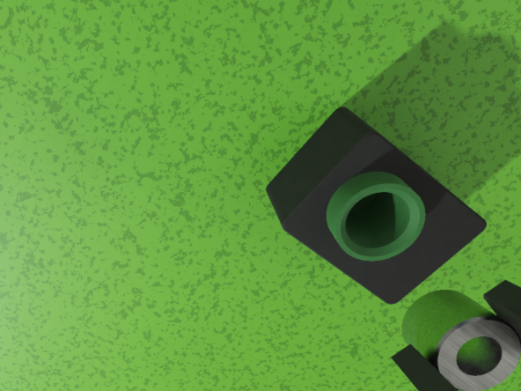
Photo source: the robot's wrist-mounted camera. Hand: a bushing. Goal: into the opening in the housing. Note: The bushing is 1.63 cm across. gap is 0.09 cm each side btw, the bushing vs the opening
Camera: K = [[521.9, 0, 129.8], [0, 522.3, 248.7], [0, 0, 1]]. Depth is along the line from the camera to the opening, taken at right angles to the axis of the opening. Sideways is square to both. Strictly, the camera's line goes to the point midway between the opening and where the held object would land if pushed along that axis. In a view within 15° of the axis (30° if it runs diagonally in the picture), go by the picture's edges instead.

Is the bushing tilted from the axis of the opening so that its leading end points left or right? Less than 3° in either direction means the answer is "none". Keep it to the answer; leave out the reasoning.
left
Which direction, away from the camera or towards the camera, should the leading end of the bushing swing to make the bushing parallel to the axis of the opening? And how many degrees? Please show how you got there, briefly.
Leading end at [439, 324]
10 mm back along its center line: [466, 345]
If it were straight, that would be at [462, 354]
The difference has a component of 5.4 px towards the camera
At about 3.8 px/mm, that's 5.4 / 3.8 = 1.4 mm
Its rear end leans asin(1.4 / 10) = 8° that way, so its leading end points away from the camera
Answer: towards, 8°
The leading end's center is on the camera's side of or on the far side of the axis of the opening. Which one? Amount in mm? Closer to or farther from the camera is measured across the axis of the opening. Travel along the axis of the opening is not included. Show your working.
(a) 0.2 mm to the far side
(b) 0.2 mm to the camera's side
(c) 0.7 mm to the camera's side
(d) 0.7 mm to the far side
Leading end at [439, 324], opening at [379, 223]
Gap along the axis ≈ 44.0 mm
Pushed straight in, it lands at [369, 232]
Its miss has a component of 2.2 px away from the camera
Scale that way ≈ 2.95 px/mm
Offset = 2.2 / 2.95 = 0.7 mm
Answer: d
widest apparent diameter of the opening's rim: 68 px
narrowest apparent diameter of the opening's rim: 53 px
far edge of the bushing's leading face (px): [460, 349]
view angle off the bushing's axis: 37°
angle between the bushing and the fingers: 0°
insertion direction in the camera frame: [0.05, -0.48, 0.88]
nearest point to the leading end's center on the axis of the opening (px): [454, 313]
